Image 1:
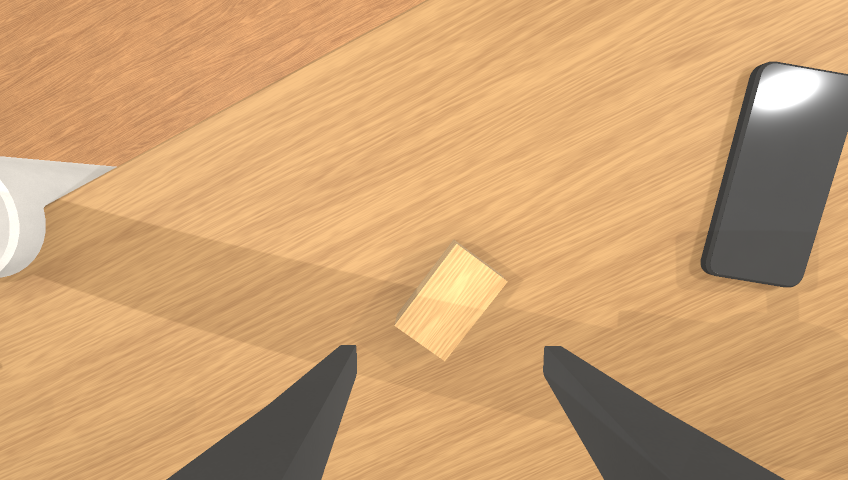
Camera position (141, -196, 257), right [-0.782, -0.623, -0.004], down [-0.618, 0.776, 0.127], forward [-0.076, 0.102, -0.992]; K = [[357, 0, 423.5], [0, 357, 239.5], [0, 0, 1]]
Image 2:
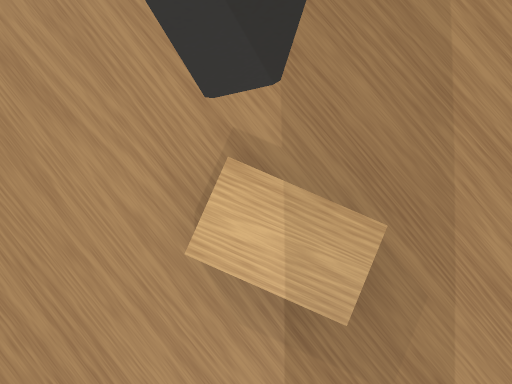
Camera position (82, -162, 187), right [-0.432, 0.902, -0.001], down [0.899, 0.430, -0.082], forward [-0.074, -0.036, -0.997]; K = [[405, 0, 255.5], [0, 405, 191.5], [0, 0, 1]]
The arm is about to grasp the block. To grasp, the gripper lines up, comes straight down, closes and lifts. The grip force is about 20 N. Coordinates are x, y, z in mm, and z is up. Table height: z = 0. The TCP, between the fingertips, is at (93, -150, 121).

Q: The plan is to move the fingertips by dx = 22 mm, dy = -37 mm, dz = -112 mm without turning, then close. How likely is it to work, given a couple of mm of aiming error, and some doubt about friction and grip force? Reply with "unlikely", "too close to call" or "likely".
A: unlikely

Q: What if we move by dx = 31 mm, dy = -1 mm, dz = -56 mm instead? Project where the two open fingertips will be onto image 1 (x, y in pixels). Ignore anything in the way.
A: (331, 277) and (467, 278)

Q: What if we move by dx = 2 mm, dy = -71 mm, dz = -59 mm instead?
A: (453, 210) and (591, 211)

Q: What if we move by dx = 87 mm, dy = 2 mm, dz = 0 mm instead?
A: (173, 226) and (368, 227)

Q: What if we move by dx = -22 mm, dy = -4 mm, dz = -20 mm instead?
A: (408, 360) and (571, 361)

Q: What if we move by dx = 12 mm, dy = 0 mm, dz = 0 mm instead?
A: (332, 340) and (520, 341)

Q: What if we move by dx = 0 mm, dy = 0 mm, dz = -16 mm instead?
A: (363, 342) and (531, 342)

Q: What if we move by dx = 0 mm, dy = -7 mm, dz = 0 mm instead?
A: (367, 346) and (554, 346)

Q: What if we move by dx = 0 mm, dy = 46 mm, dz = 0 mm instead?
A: (289, 441) and (470, 442)
